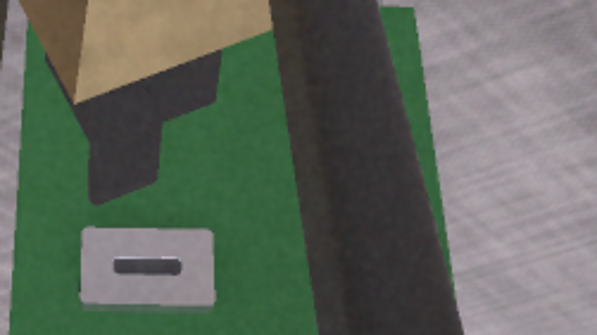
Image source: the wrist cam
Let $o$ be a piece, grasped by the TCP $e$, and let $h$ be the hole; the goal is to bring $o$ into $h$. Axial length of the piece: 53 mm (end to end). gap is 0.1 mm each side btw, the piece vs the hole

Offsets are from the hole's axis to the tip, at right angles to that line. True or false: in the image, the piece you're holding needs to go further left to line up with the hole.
False

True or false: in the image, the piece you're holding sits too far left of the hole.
True

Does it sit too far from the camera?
No.

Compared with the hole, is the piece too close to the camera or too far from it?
Too close

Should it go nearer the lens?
No

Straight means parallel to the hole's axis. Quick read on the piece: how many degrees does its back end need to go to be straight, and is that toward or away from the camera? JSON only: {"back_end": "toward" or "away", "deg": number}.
{"back_end": "toward", "deg": 3}

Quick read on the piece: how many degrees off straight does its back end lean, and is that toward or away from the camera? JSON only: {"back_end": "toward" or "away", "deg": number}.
{"back_end": "away", "deg": 3}

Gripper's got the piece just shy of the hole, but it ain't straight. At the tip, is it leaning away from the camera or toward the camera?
Toward

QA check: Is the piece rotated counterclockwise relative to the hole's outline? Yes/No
Yes

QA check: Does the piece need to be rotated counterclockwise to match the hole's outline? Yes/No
No

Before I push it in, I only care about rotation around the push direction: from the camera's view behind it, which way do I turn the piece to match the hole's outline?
Clockwise
